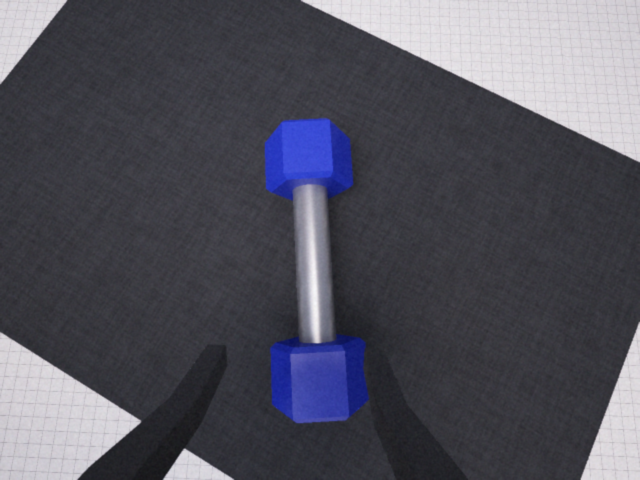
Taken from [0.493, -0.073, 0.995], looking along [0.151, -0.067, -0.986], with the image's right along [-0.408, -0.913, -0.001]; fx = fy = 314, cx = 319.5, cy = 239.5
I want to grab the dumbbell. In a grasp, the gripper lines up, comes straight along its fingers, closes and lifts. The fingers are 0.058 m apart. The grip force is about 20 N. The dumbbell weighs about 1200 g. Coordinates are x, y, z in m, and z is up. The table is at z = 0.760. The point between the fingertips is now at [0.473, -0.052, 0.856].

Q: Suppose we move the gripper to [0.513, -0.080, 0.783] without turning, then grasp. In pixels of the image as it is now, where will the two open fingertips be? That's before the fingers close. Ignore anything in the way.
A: [274, 260] and [360, 261]

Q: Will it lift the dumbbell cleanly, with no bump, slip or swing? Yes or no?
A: Yes
